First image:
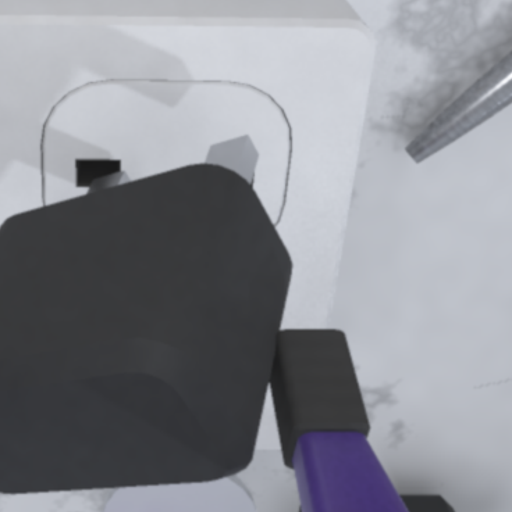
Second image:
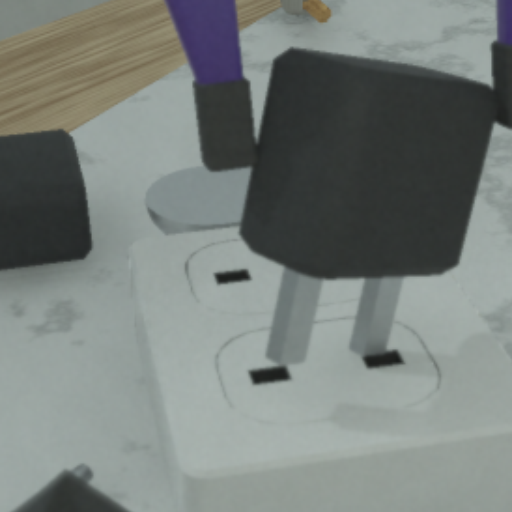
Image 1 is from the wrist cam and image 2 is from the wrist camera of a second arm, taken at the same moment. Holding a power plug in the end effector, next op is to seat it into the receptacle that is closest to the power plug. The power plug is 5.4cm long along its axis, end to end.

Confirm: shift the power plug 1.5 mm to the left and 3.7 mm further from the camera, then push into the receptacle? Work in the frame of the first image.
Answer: No. Tilt the power plug's back end 17.4° to the right and 10.5° nearer to the camera, pivoting on its tip. Twist it 29.3° clockwise, as seen from its back end. Then make that move, and guide it straight in.

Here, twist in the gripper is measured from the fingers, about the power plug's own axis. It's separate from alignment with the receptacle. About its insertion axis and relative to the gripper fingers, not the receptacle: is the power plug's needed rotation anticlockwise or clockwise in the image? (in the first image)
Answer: clockwise

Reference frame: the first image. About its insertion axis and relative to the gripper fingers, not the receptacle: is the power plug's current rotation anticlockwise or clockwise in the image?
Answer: anticlockwise
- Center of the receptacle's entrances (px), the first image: (164, 174)
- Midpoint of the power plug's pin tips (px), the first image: (172, 166)
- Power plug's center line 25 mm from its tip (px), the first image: (130, 272)
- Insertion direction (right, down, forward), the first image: [0.03, -0.50, 0.86]
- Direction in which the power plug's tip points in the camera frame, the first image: [0.30, -0.65, 0.70]
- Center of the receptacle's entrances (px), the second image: (326, 367)
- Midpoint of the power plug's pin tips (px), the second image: (326, 357)
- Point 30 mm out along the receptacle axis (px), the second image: (326, 226)
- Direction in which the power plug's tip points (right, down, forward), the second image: [-0.20, 0.94, 0.27]
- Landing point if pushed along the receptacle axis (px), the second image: (326, 379)
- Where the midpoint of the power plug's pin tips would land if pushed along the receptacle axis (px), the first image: (171, 153)
